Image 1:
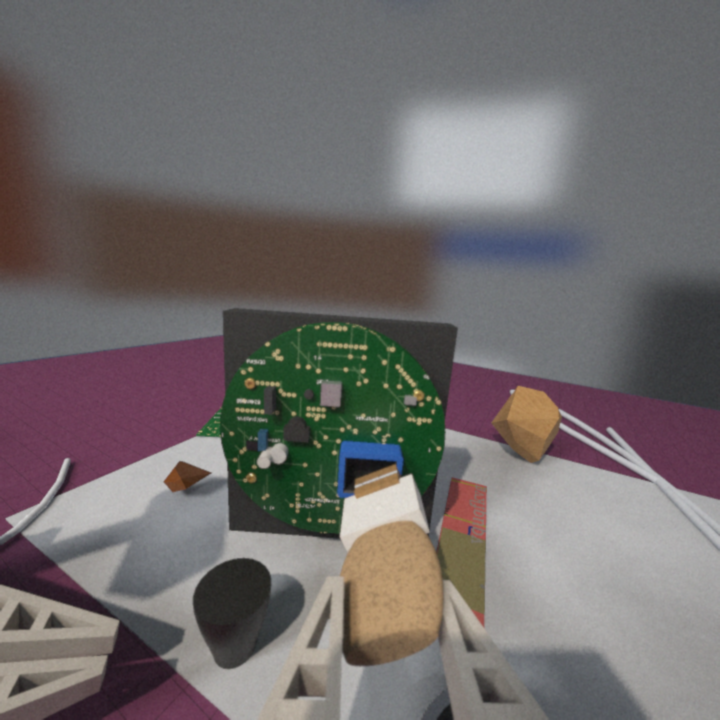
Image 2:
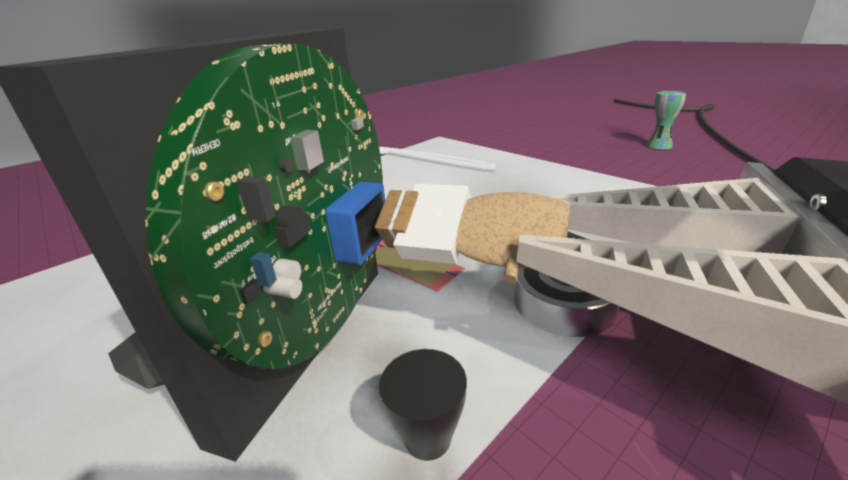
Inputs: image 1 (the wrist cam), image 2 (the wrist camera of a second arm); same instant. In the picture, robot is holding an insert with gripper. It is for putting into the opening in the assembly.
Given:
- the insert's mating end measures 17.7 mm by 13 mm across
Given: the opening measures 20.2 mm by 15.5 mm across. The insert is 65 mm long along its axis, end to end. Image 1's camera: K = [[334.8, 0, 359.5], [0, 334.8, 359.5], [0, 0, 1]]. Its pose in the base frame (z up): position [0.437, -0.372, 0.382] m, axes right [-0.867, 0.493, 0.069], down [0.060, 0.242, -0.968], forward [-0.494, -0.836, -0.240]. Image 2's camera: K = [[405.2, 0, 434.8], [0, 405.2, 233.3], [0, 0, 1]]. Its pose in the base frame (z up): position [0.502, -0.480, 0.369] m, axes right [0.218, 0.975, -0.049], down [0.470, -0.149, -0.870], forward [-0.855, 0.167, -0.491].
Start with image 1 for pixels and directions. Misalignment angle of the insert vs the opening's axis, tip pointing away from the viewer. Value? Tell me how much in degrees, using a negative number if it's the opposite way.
2.8

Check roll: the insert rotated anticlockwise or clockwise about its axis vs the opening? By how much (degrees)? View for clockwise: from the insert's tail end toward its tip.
27.2° anticlockwise

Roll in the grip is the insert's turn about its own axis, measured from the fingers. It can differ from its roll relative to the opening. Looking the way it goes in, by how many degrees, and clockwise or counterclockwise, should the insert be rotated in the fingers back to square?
It should be rotated 26.9° clockwise back to square.

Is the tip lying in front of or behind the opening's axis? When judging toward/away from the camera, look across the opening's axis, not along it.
Behind

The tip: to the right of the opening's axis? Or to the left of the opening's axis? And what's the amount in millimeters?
4.9 mm right

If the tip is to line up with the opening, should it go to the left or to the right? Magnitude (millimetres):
4.9 mm left

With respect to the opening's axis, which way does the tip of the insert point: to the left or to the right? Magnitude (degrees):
0.5° right
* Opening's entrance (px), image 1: (369, 477)
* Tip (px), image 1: (381, 484)
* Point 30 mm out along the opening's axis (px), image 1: (370, 528)
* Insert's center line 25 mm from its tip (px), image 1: (384, 525)
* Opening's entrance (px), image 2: (371, 222)
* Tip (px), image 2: (387, 218)
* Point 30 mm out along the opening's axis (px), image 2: (449, 231)
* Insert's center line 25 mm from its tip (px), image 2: (450, 223)
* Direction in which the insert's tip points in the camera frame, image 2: [-0.94, -0.08, 0.33]
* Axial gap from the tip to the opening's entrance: 4.2 mm
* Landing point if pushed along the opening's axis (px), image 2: (377, 217)
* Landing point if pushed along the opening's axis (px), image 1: (381, 478)

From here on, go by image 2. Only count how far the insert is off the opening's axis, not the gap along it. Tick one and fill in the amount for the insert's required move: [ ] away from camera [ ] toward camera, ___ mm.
Toward camera, 4.4 mm

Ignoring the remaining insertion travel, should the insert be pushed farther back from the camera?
No.
